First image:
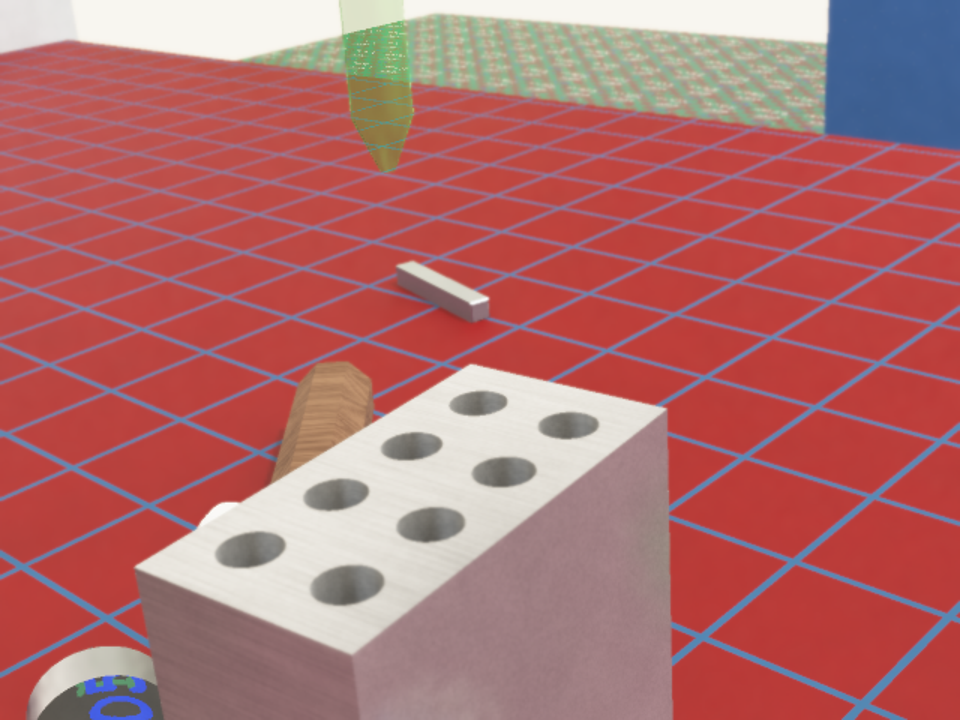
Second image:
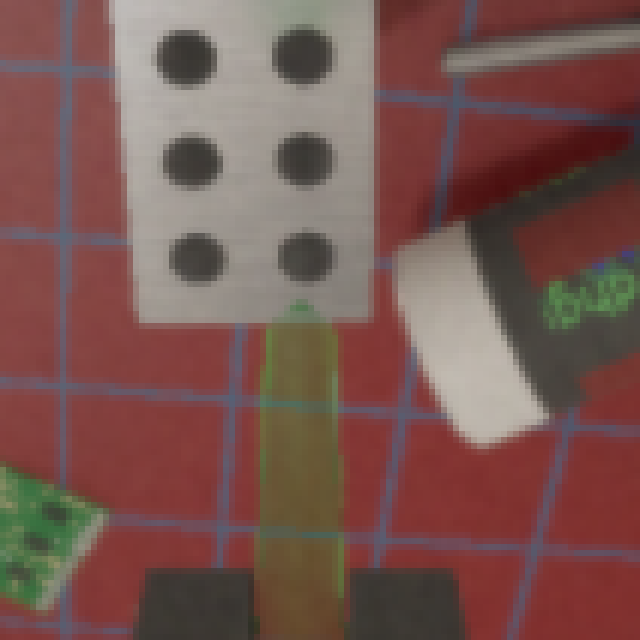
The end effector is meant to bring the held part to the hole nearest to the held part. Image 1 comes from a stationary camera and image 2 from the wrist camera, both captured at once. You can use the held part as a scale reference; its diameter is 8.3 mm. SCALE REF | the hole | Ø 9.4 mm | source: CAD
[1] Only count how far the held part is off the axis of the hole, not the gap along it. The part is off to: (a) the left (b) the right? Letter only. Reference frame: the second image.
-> a
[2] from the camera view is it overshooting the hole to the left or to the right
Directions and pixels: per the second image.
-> to the left
